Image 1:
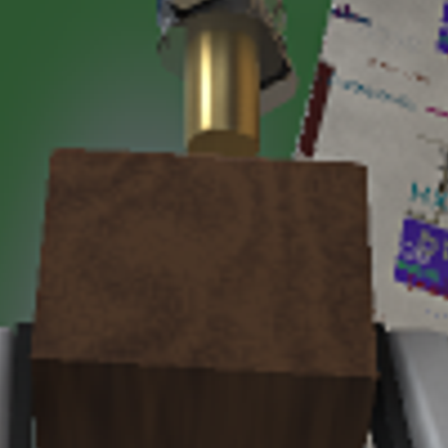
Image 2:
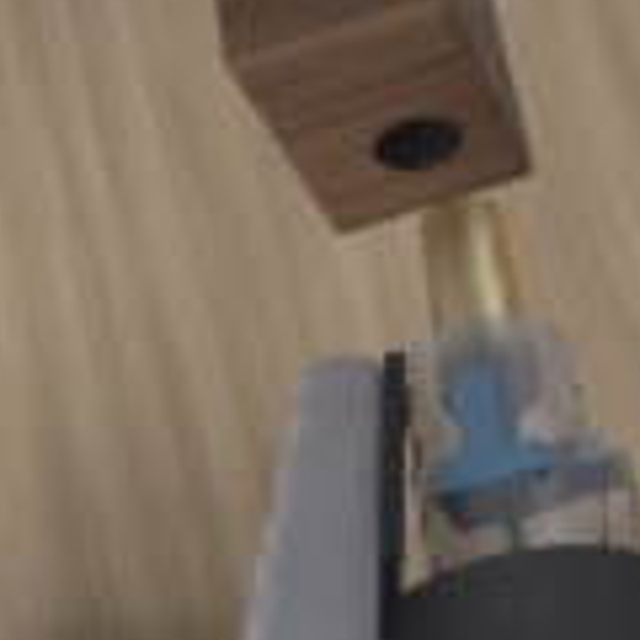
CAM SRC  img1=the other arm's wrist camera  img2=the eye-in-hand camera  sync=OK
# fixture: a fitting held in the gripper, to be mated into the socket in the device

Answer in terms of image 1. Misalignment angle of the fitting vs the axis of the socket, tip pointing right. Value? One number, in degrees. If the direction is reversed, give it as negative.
1
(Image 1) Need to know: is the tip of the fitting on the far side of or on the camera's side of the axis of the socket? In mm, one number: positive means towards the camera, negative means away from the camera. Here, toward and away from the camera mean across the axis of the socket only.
-2
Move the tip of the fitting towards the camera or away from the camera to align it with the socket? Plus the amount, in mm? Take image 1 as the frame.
towards, 2 mm
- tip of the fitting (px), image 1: [222, 149]
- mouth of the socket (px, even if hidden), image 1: [240, 217]
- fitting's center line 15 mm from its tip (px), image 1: [222, 22]
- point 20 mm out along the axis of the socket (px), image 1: [242, 42]
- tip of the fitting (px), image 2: [462, 223]
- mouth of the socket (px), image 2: [417, 144]
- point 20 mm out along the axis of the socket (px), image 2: [465, 375]
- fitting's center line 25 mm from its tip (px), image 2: [516, 544]
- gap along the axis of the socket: 9 mm
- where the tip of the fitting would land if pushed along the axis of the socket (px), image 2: [440, 124]
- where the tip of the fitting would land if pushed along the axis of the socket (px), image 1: [221, 231]
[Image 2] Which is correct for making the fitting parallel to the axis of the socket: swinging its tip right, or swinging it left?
left
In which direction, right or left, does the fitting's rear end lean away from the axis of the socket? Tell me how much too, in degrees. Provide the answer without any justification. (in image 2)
left, 2°
